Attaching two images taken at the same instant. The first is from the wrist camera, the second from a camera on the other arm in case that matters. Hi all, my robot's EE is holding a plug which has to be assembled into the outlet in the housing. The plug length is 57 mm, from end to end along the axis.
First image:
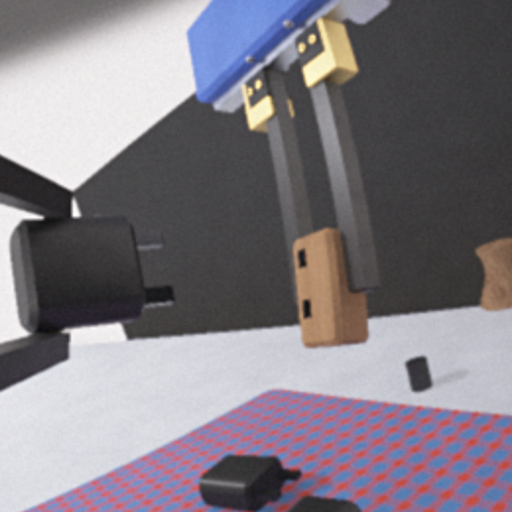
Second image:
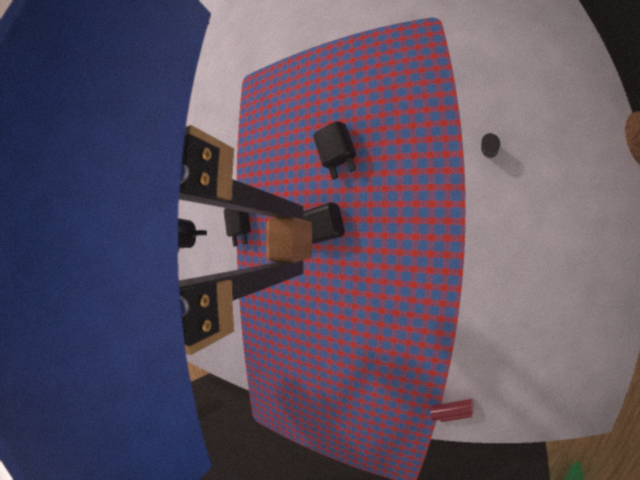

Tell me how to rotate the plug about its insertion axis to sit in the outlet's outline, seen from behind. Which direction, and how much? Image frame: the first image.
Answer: Clockwise, 4.3 degrees
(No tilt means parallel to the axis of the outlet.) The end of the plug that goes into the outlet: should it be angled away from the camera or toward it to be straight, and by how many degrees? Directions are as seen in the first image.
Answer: Toward the camera, 4.1°
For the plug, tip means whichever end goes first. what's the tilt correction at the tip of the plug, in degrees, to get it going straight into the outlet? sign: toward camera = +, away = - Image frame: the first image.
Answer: +4.1°
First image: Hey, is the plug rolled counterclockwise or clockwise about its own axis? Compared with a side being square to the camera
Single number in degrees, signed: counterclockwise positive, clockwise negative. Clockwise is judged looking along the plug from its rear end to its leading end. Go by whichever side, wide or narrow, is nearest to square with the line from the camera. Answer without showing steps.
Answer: 13.8
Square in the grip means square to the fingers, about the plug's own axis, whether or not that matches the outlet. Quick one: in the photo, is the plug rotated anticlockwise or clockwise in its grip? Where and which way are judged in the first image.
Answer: It's rotated anticlockwise in its grip.
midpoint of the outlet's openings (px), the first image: [304, 283]
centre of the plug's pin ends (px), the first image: [166, 266]
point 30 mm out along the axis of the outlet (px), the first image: [247, 282]
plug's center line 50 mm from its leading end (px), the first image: [37, 276]
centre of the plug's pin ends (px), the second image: [195, 231]
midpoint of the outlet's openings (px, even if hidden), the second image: [277, 231]
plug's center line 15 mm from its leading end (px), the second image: [182, 232]
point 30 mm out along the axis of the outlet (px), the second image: [238, 232]
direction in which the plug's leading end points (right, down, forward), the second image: [0.95, -0.05, -0.30]
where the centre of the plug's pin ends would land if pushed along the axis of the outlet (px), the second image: [274, 229]
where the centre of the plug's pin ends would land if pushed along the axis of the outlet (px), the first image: [301, 270]
